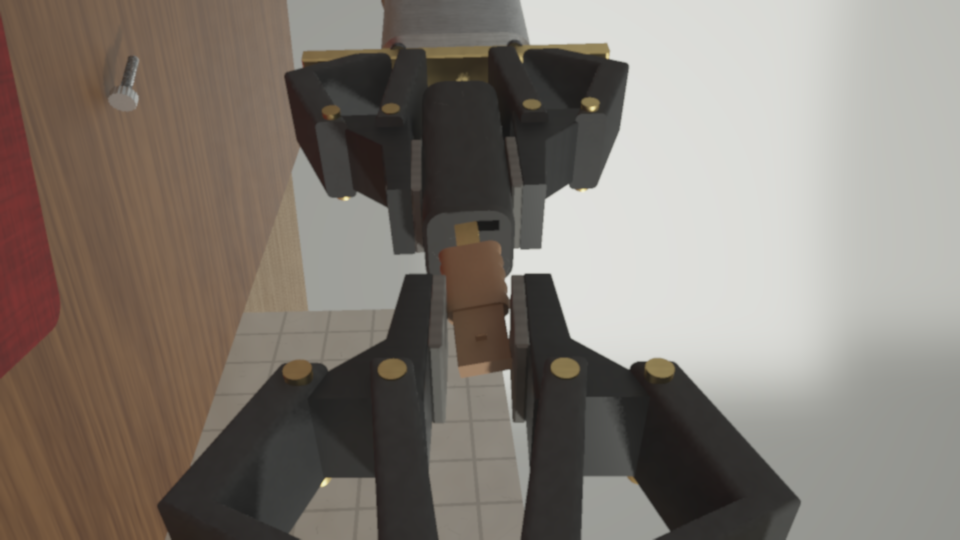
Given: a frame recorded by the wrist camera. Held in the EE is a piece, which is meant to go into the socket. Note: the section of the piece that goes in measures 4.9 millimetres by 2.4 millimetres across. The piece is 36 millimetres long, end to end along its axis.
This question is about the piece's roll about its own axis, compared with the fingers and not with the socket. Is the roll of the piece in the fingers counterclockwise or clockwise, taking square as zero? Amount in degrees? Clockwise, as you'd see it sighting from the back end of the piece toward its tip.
counterclockwise, 7°

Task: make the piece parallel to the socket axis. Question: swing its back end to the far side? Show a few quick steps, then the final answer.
Tip at (466, 226)
30 mm back along its center line: (482, 340)
If it were straight, that would be at (473, 329)
The difference has a component of 12.4 px to the far side
At about 3.5 px/mm, that's 12.4 / 3.5 = 3.5 mm
Its back end leans asin(3.5 / 30) = 7° that way, so its tip points to the near side
Final answer: no

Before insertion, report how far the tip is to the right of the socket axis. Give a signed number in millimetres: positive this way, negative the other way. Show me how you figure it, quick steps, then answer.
Tip at (466, 226), socket at (487, 225)
Gap along the axis ≈ 3.2 mm
Pushed straight in, it lands at (465, 217)
Its miss has a component of 20.8 px left
Scale that way ≈ 4.52 px/mm
Offset = 20.8 / 4.52 = 4.6 mm
Final answer: -4.6

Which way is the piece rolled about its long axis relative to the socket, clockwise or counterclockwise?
counterclockwise

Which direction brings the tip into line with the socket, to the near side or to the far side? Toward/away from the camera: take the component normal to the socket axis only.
far side

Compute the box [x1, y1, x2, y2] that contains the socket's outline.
[474, 219, 499, 231]

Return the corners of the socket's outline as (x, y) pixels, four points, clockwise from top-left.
(474, 220), (499, 219), (499, 230), (474, 231)

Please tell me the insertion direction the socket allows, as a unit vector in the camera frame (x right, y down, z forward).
[-0.06, -0.69, 0.72]

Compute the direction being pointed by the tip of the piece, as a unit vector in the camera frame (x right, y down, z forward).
[-0.11, -0.76, 0.64]

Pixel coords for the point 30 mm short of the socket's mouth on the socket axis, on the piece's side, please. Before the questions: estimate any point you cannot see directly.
(497, 325)

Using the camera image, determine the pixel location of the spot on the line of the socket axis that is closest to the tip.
(488, 235)

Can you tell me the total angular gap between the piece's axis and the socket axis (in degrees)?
7°
